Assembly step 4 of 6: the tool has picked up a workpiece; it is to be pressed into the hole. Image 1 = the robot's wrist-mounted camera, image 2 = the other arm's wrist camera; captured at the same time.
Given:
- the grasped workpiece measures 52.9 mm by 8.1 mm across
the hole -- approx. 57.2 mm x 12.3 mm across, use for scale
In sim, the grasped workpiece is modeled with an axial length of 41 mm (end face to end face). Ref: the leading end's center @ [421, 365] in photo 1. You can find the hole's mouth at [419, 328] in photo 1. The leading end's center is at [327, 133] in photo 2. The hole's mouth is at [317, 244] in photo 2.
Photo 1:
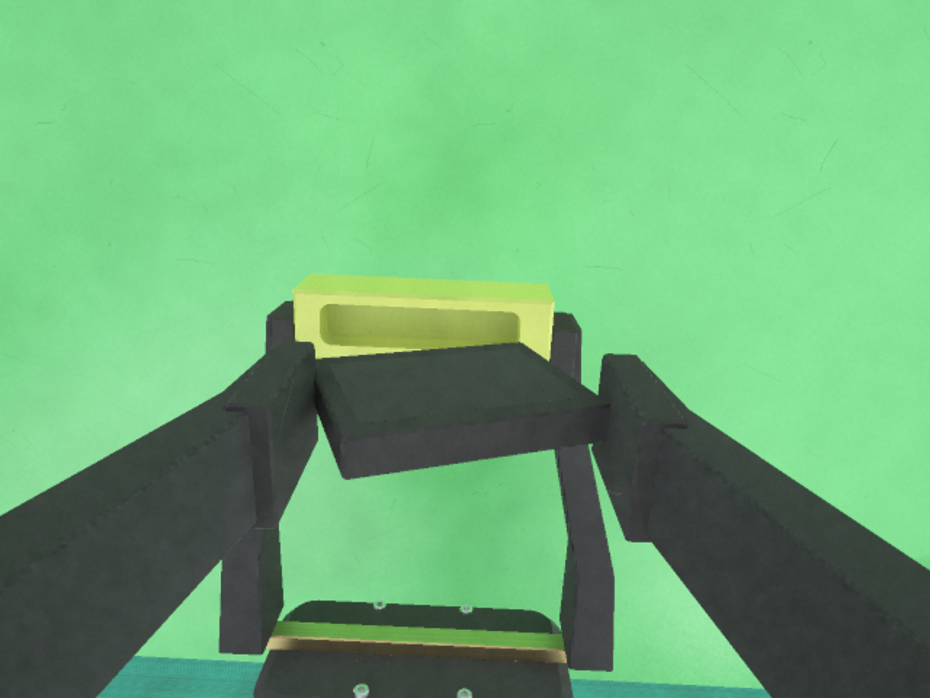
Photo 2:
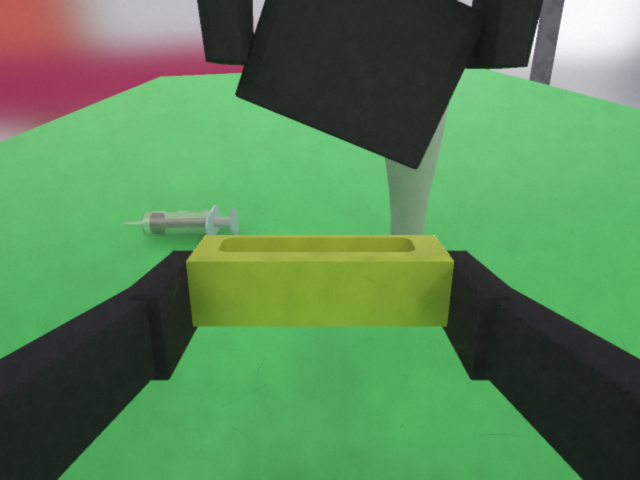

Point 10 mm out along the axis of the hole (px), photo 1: [416, 339]
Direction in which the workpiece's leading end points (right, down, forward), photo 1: [-0.35, -0.31, 0.88]
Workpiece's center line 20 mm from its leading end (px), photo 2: [356, 60]
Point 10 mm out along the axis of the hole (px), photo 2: [317, 211]
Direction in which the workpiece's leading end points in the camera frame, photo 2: [-0.37, 0.88, 0.30]
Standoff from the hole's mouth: 32.2 mm
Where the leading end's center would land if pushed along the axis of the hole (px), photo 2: [327, 243]
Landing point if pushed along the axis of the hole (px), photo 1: [430, 325]
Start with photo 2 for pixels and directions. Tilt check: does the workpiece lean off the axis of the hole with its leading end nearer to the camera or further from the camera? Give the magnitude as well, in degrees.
1 degree nearer
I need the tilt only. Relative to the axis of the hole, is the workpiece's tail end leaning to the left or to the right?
Right
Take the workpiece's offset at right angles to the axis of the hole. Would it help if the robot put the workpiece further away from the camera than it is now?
No
